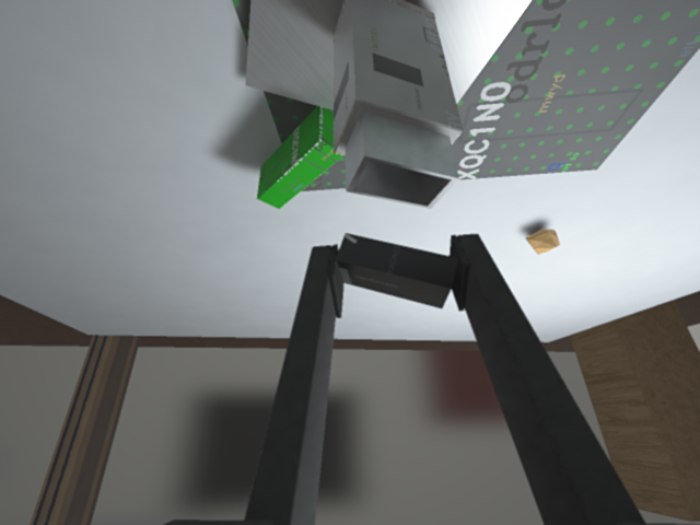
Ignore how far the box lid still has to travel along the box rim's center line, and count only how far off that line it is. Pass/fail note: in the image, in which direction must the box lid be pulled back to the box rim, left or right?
Right
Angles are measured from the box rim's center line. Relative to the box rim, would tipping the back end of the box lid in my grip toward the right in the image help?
Yes
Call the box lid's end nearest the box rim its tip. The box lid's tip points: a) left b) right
b
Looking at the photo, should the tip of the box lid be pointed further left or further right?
It should be pointed further left.
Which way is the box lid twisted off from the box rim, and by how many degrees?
Counterclockwise, 26°
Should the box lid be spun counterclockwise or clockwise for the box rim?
Clockwise
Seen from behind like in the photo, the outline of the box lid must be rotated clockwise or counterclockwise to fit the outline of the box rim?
clockwise
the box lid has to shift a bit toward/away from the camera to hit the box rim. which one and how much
toward, 15.7 mm
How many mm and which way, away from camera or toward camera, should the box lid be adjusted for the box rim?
15.7 mm toward the camera.
